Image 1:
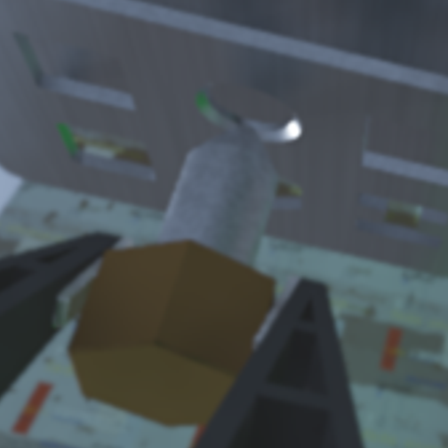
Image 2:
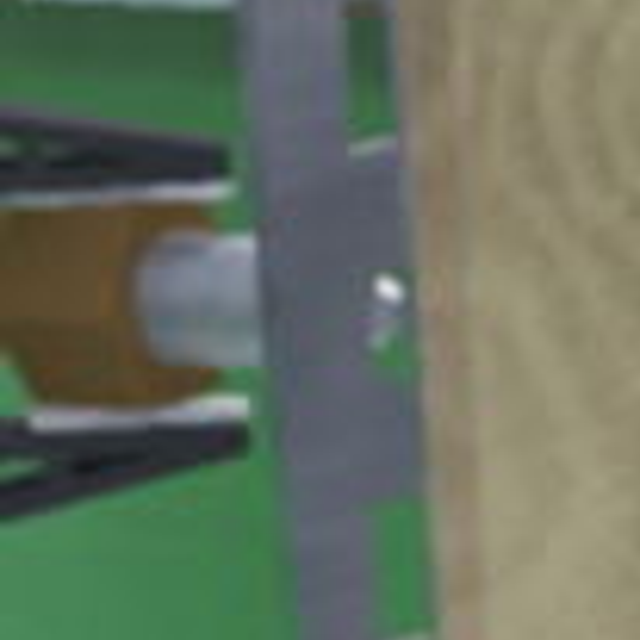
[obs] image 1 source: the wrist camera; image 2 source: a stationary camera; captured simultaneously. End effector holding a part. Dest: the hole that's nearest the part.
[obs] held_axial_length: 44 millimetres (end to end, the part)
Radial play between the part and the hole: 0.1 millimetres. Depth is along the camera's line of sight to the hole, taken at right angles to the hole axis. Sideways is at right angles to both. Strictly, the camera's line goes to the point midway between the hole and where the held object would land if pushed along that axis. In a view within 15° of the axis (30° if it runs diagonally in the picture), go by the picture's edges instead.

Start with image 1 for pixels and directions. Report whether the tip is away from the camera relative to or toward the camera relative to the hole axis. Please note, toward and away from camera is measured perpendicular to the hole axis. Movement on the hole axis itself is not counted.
away
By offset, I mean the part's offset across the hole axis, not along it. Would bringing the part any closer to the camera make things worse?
No
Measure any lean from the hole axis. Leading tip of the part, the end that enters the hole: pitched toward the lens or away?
Away
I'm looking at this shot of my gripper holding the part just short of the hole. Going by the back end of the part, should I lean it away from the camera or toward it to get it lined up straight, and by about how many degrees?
Away from the camera, 11°
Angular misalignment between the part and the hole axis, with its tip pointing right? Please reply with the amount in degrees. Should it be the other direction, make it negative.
-1
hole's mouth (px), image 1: (247, 113)
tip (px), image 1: (246, 130)
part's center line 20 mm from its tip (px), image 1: (212, 235)
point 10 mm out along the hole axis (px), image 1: (228, 168)
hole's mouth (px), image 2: (400, 315)
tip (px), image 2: (401, 310)
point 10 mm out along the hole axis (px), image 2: (331, 302)
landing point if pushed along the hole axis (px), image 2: (414, 313)
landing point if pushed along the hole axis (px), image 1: (249, 120)
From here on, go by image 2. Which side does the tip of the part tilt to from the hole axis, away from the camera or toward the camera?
away
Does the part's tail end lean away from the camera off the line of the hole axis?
no
